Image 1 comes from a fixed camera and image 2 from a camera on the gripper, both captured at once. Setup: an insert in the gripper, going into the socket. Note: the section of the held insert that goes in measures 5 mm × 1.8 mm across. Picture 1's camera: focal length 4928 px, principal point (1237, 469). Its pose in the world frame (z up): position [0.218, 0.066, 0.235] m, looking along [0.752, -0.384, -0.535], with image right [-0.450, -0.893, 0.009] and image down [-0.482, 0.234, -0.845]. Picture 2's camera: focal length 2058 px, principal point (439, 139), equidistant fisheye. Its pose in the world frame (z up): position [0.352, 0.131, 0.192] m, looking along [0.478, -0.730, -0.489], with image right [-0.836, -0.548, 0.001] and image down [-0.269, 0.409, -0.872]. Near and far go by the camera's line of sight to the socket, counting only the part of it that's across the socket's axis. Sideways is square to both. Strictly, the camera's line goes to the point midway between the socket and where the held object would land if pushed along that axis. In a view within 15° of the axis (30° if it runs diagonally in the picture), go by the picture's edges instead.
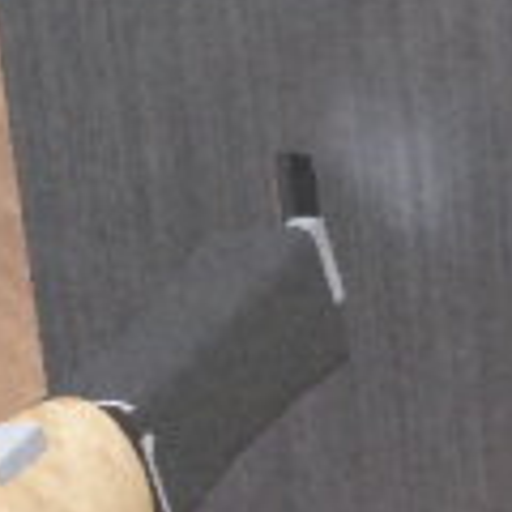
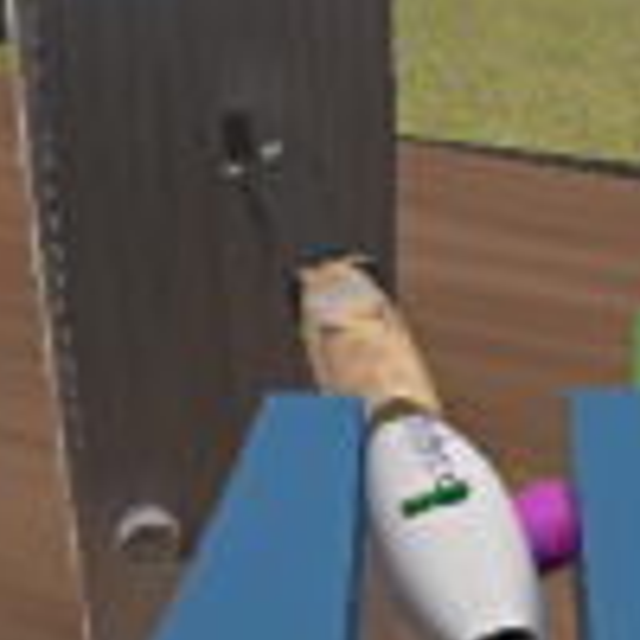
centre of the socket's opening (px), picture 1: (296, 198)
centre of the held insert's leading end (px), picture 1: (319, 256)
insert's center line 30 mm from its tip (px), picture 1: (72, 503)
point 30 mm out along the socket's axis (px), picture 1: (52, 472)
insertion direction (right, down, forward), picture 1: [0.26, -0.51, 0.82]
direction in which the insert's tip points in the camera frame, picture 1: [0.26, -0.45, 0.85]
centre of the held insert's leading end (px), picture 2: (276, 167)
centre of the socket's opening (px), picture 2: (238, 140)
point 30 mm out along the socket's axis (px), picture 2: (303, 318)
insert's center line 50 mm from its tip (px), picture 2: (412, 466)
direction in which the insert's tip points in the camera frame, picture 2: [-0.26, -0.41, 0.88]
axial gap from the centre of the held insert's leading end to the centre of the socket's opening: 4 mm
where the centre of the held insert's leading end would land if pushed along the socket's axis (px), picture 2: (269, 149)
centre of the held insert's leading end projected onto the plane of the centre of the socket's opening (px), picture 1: (345, 226)
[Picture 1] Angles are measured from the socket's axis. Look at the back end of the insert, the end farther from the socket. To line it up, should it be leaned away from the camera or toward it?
Away
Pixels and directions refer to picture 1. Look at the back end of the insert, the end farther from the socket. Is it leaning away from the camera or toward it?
Toward it
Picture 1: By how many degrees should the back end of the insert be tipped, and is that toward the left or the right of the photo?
2°, toward the right.
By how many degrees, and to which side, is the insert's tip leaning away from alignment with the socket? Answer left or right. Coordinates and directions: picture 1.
2 degrees, right
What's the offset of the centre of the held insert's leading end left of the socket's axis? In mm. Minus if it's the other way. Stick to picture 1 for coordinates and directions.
-3
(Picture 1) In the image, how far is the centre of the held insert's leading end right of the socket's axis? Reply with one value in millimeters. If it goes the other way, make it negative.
+3
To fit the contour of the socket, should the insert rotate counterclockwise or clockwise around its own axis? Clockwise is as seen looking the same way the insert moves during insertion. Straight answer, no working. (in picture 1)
clockwise
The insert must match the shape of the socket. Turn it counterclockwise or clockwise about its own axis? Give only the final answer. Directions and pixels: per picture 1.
clockwise
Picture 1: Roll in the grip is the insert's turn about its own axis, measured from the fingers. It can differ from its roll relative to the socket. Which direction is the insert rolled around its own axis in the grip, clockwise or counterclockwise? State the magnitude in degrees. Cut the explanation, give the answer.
counterclockwise, 14°
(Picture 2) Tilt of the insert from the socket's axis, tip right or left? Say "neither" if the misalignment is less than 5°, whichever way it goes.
neither
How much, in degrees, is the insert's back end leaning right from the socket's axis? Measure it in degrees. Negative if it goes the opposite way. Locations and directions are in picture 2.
+1
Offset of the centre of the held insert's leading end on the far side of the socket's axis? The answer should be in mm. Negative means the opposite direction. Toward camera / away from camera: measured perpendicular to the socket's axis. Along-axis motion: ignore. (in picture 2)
+2
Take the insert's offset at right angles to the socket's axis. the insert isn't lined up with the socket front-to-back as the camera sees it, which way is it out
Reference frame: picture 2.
back, away from the camera
